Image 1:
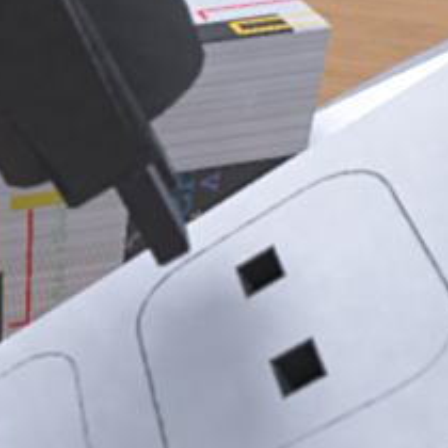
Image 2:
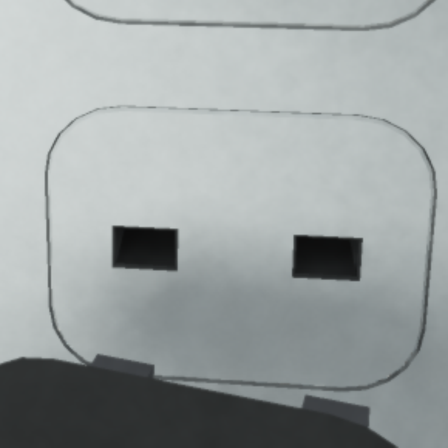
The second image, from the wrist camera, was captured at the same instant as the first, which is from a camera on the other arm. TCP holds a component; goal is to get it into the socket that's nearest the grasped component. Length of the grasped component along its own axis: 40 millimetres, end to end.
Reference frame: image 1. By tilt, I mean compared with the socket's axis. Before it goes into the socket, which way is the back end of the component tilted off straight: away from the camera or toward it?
The back end is tilted 11° away from the camera.
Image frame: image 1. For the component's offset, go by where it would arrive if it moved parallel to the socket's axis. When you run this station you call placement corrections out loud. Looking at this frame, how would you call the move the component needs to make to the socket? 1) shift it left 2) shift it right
2
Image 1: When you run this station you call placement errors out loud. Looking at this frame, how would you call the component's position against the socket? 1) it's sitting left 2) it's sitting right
1
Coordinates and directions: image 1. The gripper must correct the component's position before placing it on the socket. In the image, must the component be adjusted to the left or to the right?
To the right
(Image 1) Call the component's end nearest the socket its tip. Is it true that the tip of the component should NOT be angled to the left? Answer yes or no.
yes
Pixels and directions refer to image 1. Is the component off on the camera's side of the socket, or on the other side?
the other side
